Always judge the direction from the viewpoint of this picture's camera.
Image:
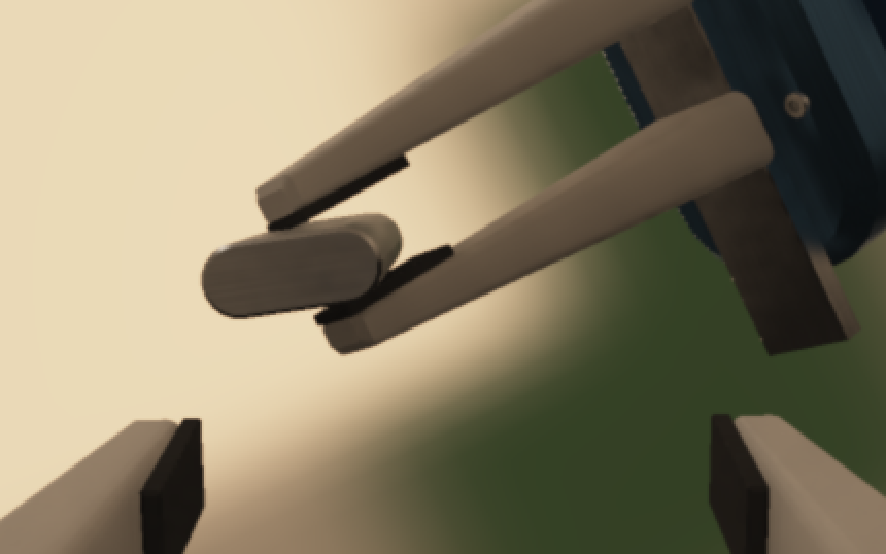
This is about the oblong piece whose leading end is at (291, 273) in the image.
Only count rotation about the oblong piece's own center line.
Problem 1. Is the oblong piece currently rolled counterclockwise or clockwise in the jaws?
clockwise
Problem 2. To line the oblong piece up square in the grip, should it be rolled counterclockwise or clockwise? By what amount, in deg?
counterclockwise, 18°
